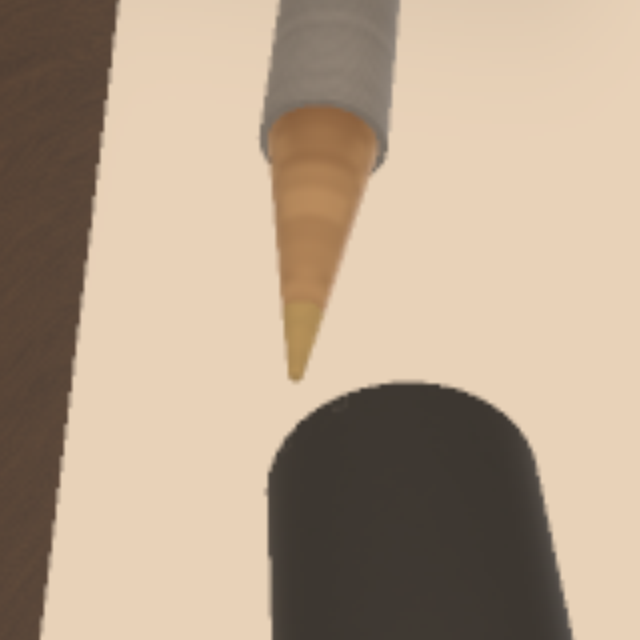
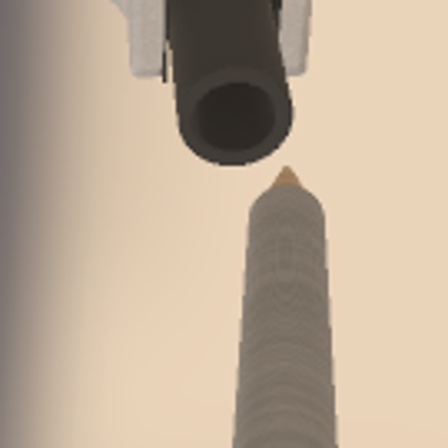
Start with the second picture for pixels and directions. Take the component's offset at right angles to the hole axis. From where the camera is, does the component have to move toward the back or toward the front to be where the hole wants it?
front

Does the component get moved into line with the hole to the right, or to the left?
left

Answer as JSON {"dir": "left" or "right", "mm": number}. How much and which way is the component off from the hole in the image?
{"dir": "right", "mm": 5.4}

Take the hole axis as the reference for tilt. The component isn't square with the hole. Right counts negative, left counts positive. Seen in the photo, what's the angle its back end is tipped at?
3.8°

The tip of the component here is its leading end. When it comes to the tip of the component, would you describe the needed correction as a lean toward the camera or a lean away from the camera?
Toward

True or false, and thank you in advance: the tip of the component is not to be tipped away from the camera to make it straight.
True
